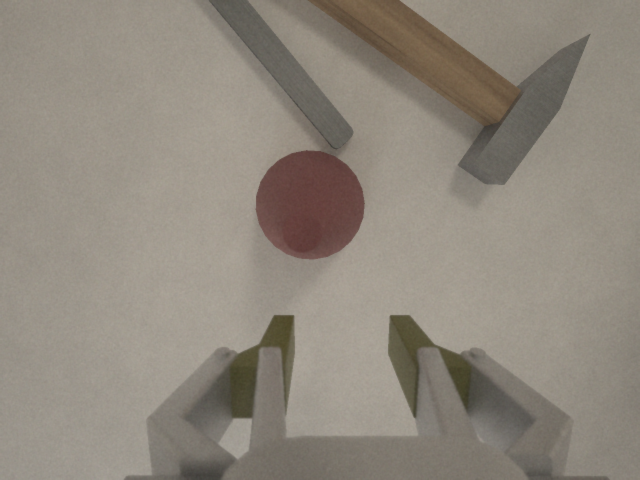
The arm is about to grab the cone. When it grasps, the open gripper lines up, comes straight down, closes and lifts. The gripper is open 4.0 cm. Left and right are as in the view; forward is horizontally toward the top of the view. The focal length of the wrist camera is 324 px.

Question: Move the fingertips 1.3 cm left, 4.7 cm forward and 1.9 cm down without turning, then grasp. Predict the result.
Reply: It's held firmly, and lifts cleanly.
